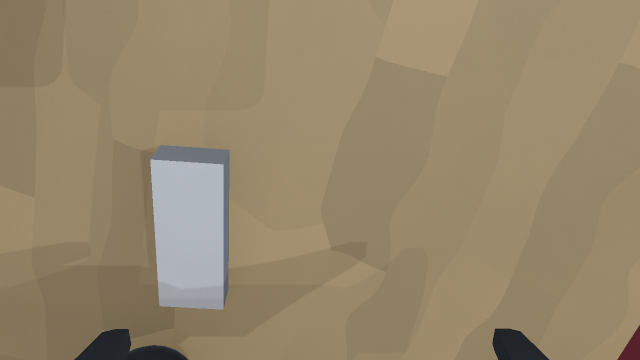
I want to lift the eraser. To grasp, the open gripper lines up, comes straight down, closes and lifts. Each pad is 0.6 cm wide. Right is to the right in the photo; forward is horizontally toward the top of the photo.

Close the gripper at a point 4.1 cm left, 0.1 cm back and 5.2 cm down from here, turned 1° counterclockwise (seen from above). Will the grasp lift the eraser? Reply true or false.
true
